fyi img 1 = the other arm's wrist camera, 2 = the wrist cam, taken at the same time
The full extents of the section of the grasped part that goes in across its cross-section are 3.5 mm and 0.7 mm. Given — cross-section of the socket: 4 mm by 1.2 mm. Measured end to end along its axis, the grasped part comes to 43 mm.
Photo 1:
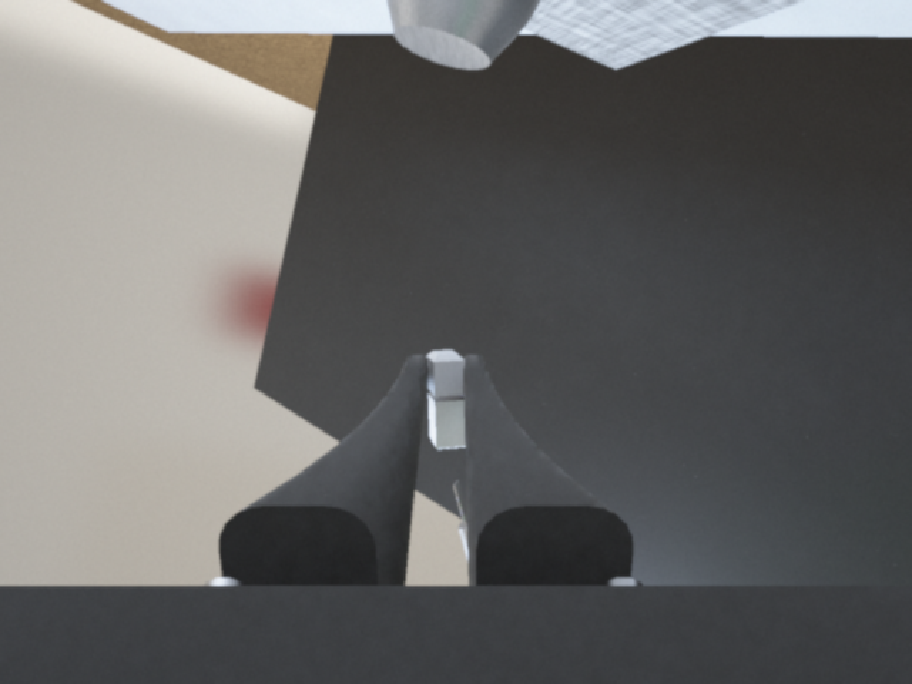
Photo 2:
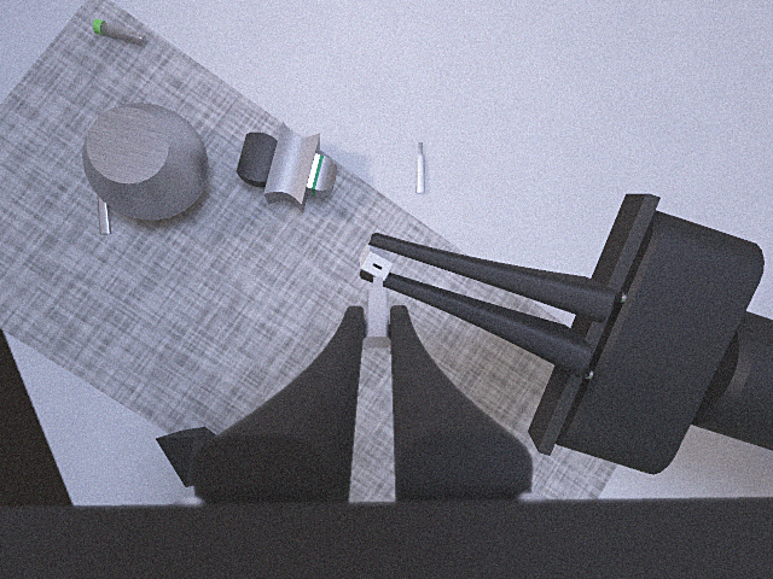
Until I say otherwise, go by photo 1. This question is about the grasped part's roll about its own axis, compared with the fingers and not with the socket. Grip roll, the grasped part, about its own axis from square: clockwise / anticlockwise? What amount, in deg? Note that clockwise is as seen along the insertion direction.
Hard to tell from this view: somewhere between 16.0° clockwise and 16.0° anticlockwise. I'd look again from closer, or from another side.
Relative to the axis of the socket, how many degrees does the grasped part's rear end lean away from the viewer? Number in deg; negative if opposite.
0.3
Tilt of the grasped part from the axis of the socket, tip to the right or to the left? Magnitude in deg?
left, 13.0°
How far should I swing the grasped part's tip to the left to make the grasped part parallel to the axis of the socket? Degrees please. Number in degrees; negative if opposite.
-13.0
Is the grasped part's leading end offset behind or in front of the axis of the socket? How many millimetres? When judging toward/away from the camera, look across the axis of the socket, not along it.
in front, 0.1 mm
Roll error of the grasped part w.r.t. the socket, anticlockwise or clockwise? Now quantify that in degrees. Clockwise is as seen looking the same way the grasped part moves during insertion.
Unclear from this view: probably between 22.0° anticlockwise and 54.0° anticlockwise. I'd look again from closer, or from another side.
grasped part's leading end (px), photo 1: [456, 482]
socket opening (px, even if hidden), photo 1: [447, 442]
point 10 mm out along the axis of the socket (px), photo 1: [448, 479]
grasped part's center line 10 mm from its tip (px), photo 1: [465, 517]
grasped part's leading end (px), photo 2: [378, 277]
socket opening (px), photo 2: [377, 266]
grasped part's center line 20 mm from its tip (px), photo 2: [377, 303]
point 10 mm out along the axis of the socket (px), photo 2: [379, 272]
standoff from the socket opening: 11.0 mm
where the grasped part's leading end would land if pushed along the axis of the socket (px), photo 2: [376, 271]
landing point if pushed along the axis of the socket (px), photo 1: [454, 442]
